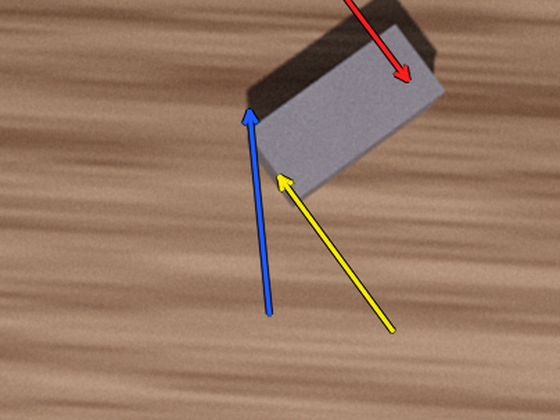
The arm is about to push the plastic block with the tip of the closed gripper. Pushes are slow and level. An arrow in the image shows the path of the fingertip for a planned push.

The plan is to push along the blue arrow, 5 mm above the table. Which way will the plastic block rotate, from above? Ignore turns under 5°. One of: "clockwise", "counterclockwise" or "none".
clockwise
